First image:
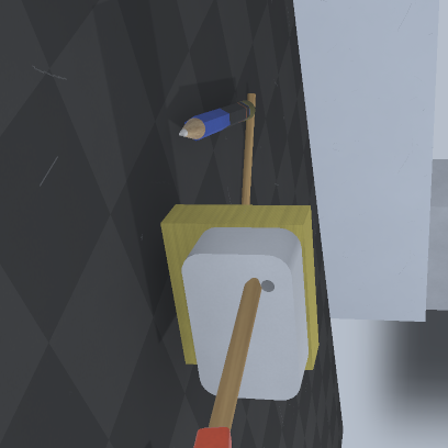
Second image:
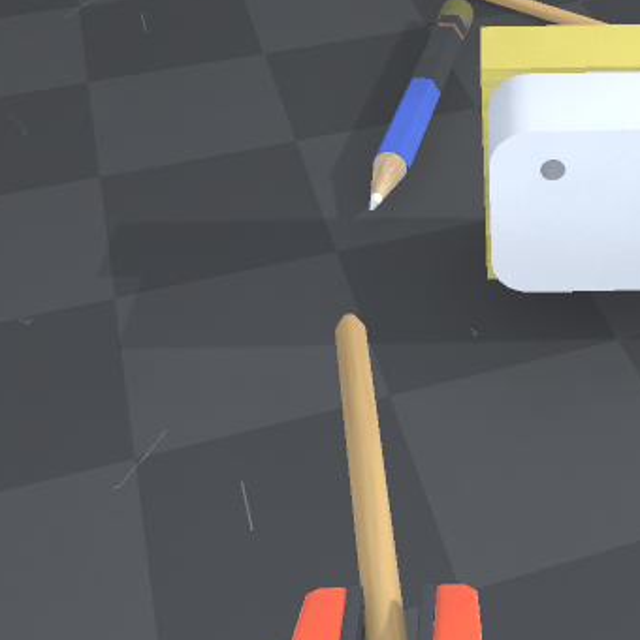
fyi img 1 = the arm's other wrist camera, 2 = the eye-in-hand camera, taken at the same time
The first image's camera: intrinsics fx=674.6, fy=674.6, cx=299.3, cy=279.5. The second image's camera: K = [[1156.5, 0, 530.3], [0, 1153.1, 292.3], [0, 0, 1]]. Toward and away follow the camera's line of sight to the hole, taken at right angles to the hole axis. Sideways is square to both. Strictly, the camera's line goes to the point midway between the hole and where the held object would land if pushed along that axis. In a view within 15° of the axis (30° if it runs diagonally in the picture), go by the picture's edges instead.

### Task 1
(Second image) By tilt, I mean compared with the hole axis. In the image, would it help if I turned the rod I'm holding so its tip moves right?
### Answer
Yes
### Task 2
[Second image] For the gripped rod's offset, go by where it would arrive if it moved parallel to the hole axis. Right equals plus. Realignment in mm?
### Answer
32 mm
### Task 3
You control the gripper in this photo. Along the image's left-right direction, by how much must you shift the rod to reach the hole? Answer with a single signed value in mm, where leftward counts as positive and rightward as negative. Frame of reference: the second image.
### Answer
-32 mm
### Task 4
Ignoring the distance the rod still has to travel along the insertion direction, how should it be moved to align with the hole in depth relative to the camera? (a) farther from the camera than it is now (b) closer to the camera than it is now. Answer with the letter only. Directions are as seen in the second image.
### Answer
a
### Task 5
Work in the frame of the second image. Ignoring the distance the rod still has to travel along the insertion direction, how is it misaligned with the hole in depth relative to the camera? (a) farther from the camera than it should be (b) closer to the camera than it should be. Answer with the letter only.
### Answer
b
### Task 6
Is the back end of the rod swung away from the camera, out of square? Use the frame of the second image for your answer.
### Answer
No
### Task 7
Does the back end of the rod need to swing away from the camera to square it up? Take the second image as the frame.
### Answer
Yes
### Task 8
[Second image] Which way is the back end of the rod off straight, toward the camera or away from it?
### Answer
Toward the camera, by 3°.
